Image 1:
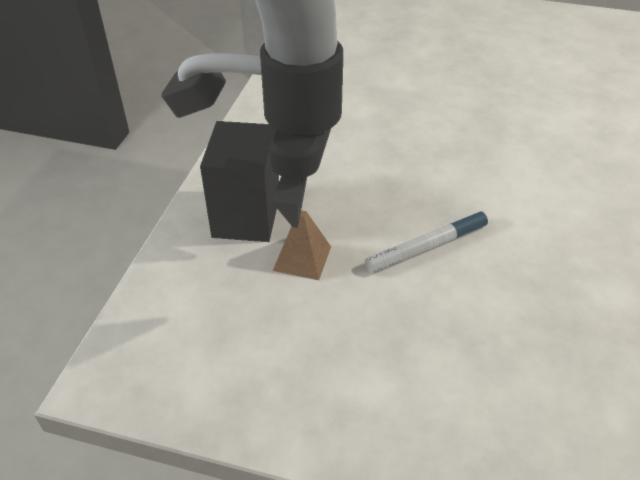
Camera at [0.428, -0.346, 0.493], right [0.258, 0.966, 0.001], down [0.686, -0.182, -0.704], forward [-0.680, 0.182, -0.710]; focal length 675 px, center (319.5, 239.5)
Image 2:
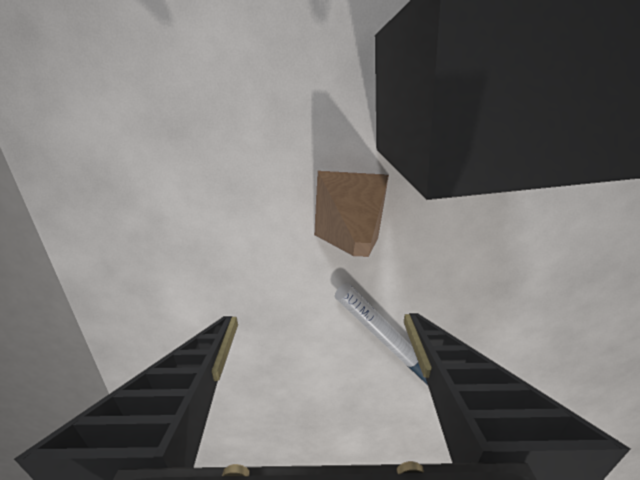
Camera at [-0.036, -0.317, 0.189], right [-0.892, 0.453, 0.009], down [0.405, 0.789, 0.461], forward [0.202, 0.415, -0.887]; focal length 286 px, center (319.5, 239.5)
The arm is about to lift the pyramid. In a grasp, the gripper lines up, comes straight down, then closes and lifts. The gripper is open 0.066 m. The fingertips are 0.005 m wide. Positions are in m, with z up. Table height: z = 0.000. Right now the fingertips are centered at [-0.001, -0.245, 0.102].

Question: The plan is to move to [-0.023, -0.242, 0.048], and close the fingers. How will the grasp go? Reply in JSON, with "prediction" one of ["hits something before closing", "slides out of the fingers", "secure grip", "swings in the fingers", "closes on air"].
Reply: {"prediction": "secure grip"}

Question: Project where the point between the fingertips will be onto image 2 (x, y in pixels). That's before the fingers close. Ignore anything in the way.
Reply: [358, 239]

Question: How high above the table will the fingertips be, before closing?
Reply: 0.048 m
